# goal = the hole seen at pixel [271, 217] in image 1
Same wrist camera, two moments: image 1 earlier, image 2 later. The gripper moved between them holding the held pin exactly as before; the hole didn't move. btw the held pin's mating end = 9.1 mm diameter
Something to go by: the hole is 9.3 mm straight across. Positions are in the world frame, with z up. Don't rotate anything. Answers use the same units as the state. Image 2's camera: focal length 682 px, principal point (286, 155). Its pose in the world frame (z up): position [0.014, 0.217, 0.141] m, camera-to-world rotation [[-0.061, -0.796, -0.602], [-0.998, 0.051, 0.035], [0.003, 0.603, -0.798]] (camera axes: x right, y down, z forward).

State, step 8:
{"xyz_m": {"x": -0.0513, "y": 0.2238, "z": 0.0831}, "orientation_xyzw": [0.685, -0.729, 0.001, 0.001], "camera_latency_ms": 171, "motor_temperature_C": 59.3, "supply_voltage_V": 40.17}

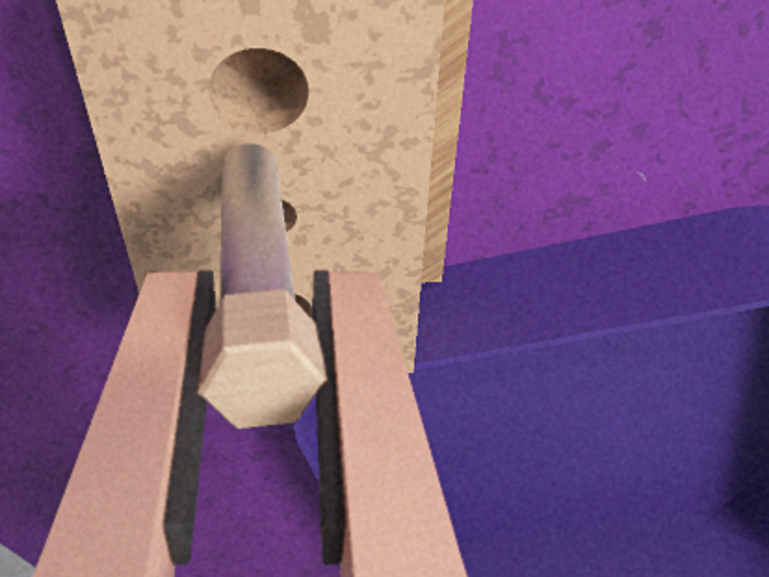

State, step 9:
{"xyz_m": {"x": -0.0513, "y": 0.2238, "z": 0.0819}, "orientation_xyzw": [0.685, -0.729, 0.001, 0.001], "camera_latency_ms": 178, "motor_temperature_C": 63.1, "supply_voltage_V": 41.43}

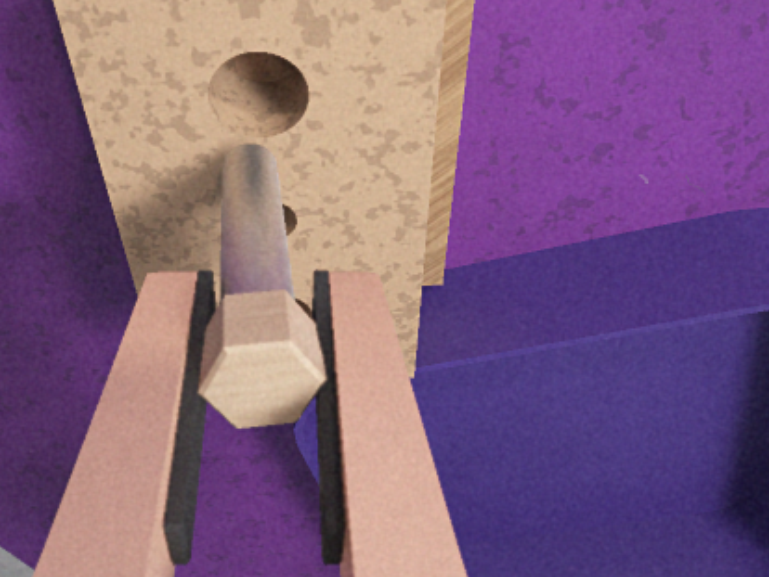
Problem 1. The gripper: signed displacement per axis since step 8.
{"x": 0.0000, "y": 0.0000, "z": -0.0012}
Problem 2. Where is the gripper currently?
{"x": -0.0513, "y": 0.2238, "z": 0.0819}
